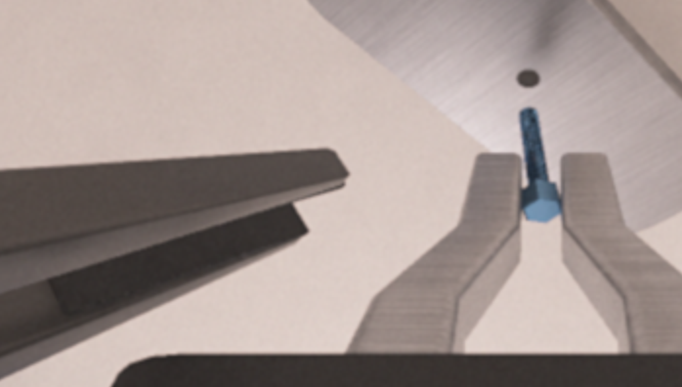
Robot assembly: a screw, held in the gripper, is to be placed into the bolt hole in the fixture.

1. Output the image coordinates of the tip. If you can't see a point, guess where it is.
[528, 114]
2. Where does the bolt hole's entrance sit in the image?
[528, 78]
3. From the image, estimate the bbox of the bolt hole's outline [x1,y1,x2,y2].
[516, 69, 540, 88]
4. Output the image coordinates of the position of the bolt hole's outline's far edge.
[528, 88]
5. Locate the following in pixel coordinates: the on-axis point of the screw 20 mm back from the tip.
[537, 175]
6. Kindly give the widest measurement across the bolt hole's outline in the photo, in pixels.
24
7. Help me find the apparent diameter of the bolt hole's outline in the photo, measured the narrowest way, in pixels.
19
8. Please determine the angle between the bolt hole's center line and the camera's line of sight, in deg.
38
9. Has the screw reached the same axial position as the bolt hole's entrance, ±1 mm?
no
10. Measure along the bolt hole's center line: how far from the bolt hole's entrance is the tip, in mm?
6.9 mm
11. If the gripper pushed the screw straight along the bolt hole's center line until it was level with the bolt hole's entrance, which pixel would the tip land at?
[528, 95]
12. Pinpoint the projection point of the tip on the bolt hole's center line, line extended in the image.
[527, 96]
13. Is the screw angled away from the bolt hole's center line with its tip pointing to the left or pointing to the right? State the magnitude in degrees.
7 degrees left
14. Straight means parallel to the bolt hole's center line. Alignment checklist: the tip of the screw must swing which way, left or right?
right
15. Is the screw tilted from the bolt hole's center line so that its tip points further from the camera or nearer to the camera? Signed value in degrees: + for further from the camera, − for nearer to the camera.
0
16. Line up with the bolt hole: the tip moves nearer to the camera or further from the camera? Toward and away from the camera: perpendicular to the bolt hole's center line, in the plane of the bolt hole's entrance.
nearer
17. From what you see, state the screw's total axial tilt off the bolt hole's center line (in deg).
7
